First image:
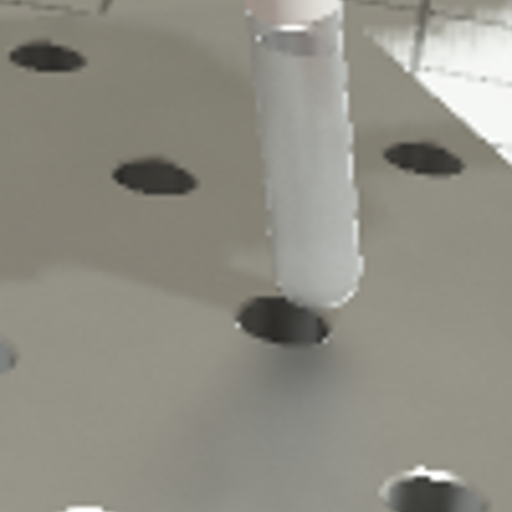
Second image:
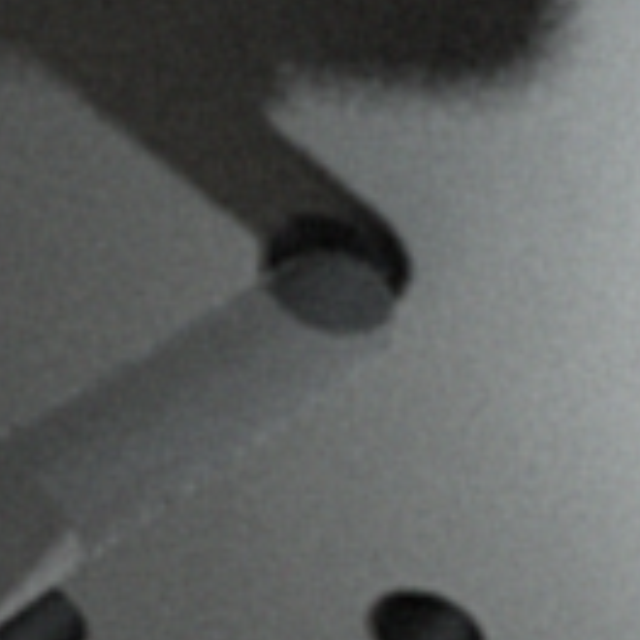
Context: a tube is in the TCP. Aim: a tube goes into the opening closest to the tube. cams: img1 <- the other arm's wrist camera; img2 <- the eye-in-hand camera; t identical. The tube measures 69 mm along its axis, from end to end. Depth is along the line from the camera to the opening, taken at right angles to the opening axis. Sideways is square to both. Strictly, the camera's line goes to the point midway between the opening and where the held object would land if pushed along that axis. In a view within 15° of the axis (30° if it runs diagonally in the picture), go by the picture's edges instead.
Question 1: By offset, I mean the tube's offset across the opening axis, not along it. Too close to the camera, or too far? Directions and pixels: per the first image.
Too far.
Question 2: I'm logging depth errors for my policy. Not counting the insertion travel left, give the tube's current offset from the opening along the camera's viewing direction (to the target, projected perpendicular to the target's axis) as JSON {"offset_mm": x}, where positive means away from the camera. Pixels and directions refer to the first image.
{"offset_mm": 2}
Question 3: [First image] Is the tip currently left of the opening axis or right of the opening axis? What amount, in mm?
right, 3 mm
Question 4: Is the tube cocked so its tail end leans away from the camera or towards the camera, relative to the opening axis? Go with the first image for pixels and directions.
towards
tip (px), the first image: (319, 301)
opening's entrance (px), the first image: (283, 320)
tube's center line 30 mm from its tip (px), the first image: (296, 44)
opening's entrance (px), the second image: (326, 276)
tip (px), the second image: (367, 288)
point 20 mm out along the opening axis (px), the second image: (200, 391)
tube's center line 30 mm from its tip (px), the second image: (69, 481)
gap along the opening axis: 2 mm
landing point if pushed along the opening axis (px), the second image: (377, 279)
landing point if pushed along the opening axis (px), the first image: (317, 317)
